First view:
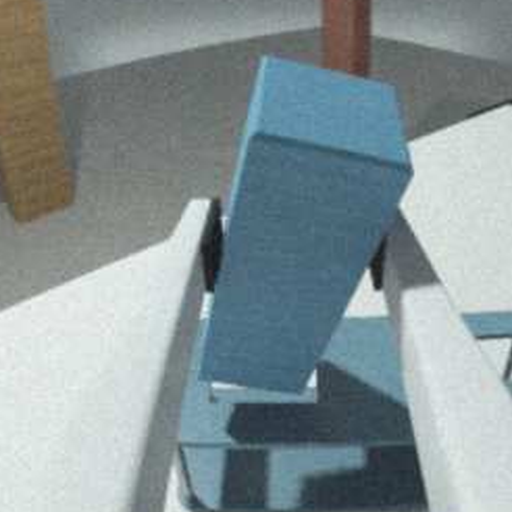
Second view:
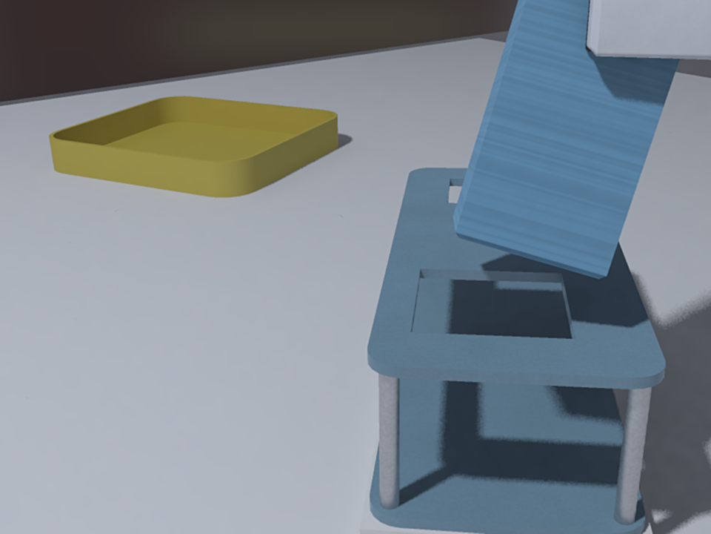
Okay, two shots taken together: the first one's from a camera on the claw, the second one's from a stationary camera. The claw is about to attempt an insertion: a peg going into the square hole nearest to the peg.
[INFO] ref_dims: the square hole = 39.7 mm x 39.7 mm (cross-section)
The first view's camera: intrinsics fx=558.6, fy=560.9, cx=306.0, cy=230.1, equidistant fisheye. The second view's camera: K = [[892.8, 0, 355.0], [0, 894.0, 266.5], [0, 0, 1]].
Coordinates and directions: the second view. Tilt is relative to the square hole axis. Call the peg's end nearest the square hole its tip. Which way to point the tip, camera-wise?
Away from the camera.

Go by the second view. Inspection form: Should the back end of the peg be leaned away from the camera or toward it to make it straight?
The back end should be leaned 15° toward the camera.

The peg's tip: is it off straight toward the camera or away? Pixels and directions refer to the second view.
Toward, by 15°.

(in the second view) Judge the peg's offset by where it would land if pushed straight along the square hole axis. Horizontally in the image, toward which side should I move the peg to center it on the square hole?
The left.

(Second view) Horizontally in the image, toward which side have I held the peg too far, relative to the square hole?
The right.

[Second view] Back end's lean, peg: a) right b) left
a

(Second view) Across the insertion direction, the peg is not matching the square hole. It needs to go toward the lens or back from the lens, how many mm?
Back from the lens, 2.8 mm.
